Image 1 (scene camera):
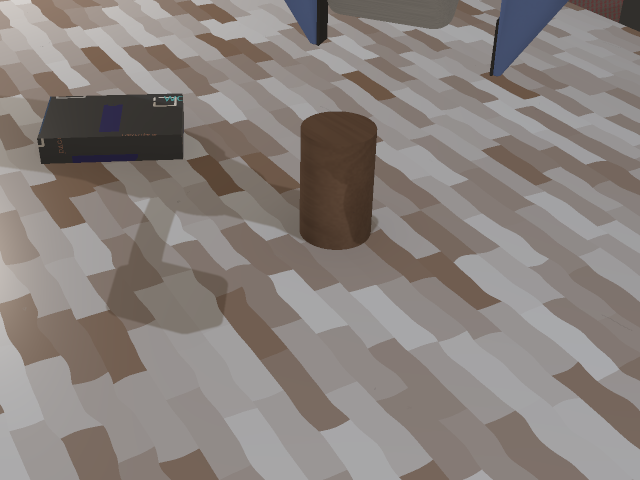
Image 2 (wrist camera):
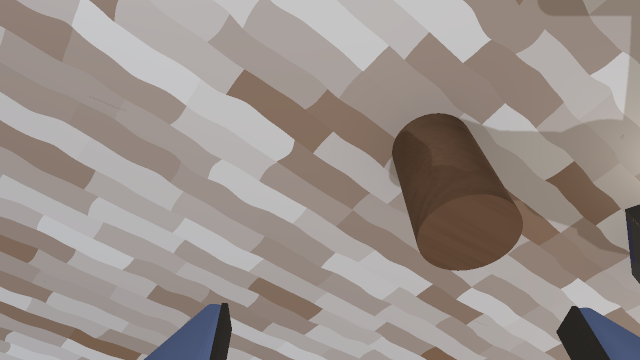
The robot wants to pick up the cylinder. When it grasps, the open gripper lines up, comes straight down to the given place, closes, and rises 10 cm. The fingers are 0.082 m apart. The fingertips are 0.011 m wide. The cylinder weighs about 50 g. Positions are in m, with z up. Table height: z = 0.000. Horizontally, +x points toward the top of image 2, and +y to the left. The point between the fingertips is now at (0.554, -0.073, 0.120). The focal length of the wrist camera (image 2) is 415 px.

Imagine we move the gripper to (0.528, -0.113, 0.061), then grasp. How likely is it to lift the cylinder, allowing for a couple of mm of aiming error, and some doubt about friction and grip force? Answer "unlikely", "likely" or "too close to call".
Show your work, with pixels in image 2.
Open fingertips: (363, 226) and (567, 229)
Their height above the table: 0.061 m
Way in: clear.
The fingers overlap it by 0.004 m from their tips.
Width at the pads: 0.040 m
Once gripped, the pads press on it head-on.
Weight: about 50 g
Center of mass: (447, 186), 0.000 m horizontally from the middle of where it's gripped
The pads can hold that.
Answer: likely

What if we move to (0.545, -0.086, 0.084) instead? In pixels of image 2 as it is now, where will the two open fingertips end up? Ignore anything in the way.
(291, 236) and (539, 240)

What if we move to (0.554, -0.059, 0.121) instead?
(172, 320) and (509, 323)

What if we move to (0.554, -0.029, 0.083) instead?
(108, 216) and (368, 220)
